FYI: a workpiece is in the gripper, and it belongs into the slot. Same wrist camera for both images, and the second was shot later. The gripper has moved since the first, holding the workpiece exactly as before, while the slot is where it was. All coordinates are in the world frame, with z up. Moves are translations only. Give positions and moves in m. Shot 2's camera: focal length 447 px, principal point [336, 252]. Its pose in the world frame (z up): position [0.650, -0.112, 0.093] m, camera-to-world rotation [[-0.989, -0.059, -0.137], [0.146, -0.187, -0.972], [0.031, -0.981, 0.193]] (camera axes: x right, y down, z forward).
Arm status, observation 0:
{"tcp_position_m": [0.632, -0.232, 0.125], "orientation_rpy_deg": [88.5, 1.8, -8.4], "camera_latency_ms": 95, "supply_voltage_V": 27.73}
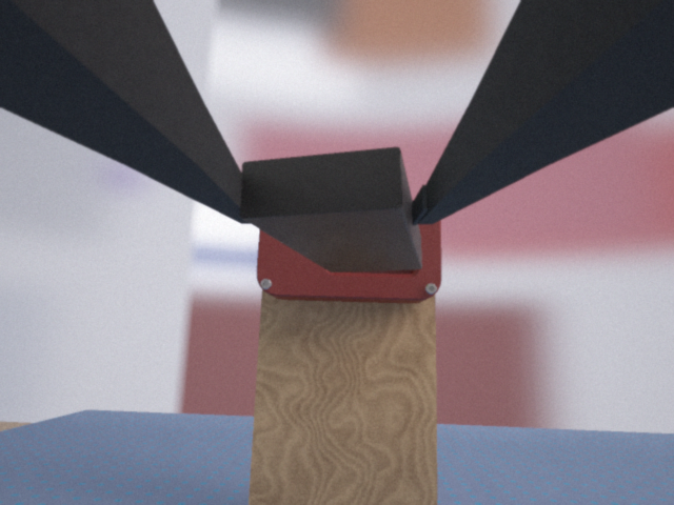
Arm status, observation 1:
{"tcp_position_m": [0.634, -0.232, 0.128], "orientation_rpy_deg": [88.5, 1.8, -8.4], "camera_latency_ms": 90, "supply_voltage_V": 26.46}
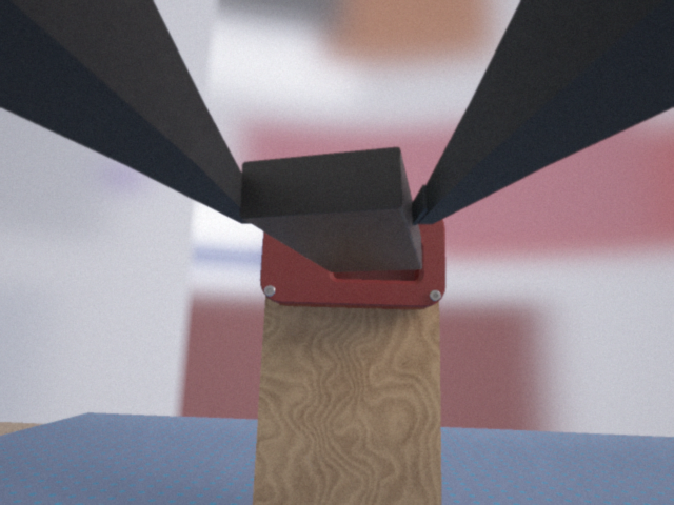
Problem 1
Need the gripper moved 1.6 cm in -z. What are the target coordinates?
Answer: [0.634, -0.232, 0.112]
